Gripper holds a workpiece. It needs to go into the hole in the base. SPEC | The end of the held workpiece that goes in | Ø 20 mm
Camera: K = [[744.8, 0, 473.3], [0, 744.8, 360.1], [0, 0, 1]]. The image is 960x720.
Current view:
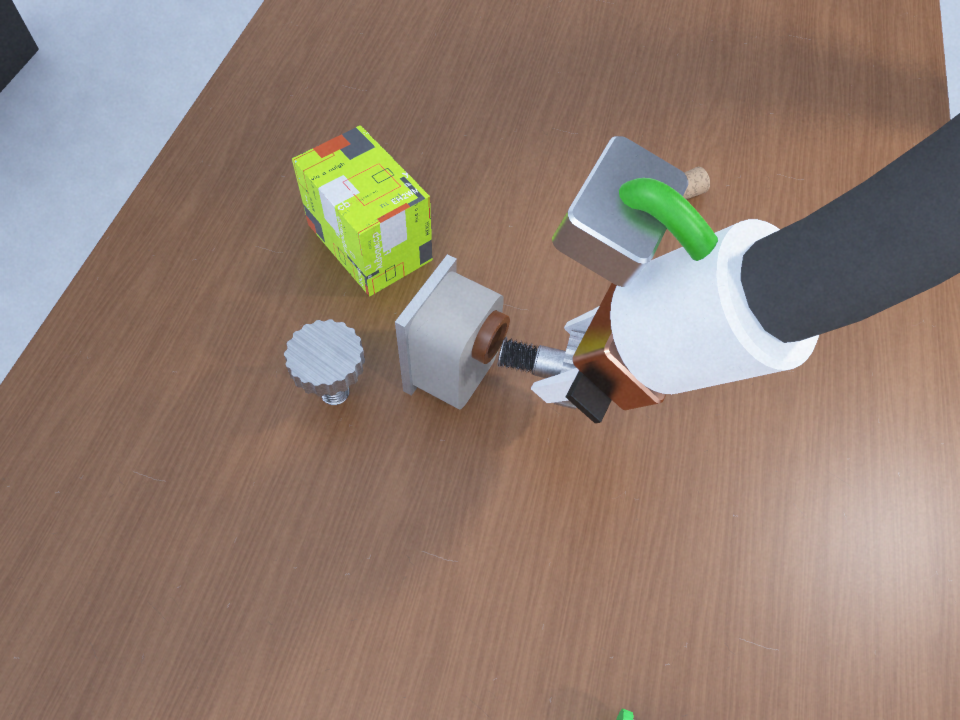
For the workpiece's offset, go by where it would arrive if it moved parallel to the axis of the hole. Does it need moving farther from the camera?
No.

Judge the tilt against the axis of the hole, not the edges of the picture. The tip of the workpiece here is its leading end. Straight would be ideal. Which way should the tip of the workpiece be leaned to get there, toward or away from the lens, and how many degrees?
Away from the lens, 7°

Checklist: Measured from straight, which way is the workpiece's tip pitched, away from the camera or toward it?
The tip is pitched 7° toward the camera.

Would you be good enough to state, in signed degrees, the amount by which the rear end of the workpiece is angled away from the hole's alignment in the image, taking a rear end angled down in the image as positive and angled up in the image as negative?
-13°

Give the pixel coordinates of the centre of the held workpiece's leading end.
[501, 351]

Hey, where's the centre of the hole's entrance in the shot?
[497, 340]

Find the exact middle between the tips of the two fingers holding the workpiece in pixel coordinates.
[556, 362]

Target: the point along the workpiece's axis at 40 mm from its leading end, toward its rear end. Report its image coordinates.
[563, 366]

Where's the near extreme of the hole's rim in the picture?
[493, 338]

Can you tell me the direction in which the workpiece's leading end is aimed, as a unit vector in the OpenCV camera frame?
[-0.96, -0.23, 0.13]

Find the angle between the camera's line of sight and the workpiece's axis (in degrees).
84 degrees

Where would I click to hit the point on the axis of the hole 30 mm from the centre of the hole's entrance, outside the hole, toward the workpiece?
[540, 362]

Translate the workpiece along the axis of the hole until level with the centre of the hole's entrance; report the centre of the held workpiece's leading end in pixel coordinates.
[496, 349]

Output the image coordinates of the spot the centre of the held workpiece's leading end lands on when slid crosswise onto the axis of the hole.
[502, 342]
